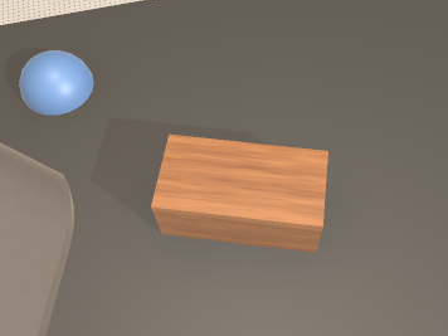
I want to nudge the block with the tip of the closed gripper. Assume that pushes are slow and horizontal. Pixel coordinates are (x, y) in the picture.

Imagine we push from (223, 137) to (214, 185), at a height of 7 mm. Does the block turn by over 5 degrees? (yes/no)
yes
